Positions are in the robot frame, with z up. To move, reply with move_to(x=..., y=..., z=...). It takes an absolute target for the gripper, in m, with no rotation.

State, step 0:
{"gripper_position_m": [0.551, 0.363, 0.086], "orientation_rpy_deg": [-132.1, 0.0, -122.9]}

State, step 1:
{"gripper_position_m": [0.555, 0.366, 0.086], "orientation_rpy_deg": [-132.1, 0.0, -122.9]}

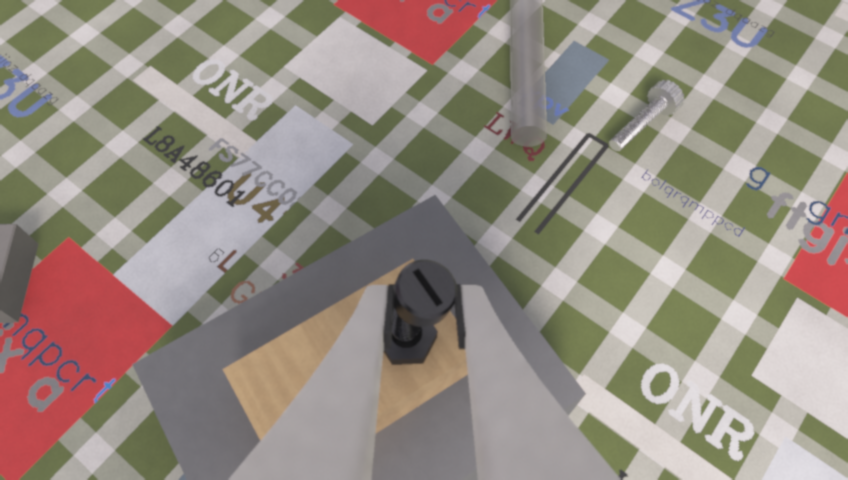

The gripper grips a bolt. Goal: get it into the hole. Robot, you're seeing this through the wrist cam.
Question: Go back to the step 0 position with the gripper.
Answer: move_to(x=0.551, y=0.363, z=0.086)
